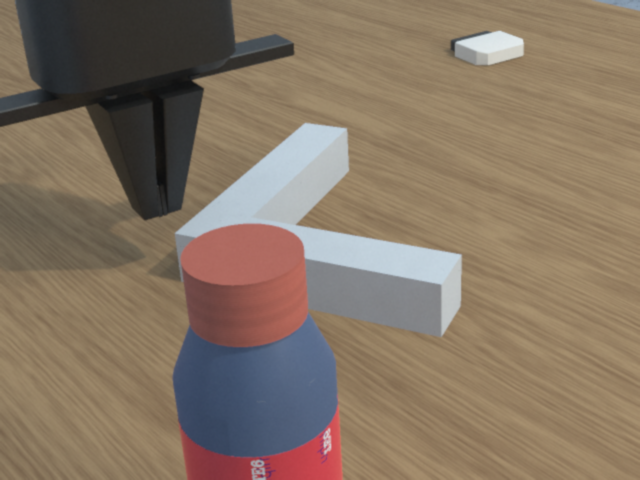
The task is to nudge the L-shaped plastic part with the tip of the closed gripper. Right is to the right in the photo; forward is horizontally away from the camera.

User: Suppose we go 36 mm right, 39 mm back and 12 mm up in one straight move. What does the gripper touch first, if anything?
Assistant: Nothing
